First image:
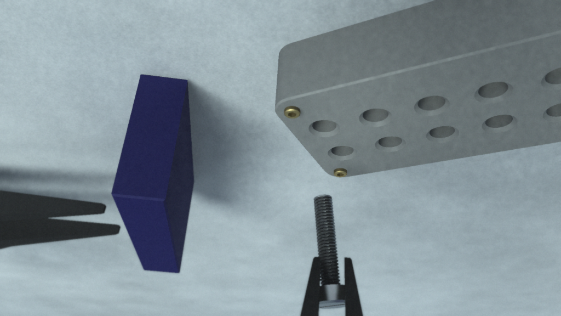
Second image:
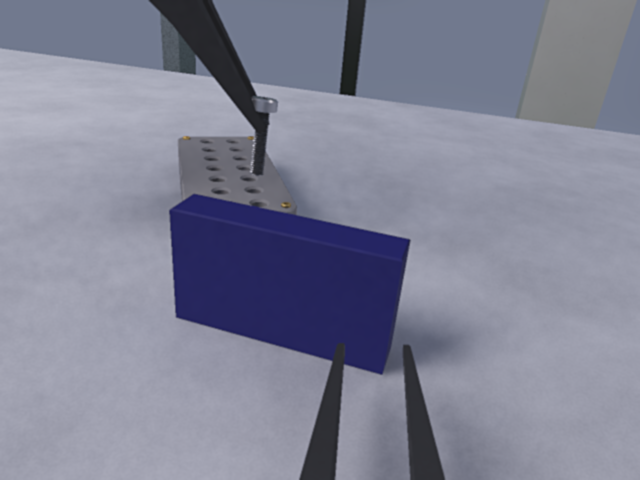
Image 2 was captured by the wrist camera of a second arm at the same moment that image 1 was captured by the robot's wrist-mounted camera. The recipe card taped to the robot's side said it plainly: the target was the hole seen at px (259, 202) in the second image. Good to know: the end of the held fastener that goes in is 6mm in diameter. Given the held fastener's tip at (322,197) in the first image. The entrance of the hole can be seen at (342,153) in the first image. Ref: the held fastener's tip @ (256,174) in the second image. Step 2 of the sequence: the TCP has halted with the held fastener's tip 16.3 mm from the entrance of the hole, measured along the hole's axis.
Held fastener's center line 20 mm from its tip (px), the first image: (328,261)
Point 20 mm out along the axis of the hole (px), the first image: (342,209)
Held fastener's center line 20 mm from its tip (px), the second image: (261,129)
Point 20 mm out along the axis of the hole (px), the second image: (260,161)
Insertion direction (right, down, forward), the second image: [-0.08, 0.88, 0.46]
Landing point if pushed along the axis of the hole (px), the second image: (255,208)
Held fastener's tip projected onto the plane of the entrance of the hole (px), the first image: (323,152)
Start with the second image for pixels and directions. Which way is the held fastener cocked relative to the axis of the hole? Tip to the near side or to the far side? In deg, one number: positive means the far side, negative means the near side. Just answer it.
-5
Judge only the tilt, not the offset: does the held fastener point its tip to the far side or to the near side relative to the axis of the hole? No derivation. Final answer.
Near side
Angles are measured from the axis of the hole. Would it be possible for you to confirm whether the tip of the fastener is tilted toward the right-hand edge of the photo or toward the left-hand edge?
It is tilted toward the left-hand edge.
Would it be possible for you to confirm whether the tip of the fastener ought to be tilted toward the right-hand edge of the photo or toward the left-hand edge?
It ought to be tilted toward the right-hand edge.
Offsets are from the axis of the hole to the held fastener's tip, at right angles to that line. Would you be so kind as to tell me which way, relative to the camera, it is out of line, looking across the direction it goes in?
Toward the camera
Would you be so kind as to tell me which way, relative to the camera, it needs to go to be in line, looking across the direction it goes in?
Away from the camera
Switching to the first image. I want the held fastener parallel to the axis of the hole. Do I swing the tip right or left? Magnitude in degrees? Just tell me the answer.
Right, 5 deg
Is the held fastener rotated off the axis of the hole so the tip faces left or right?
Left
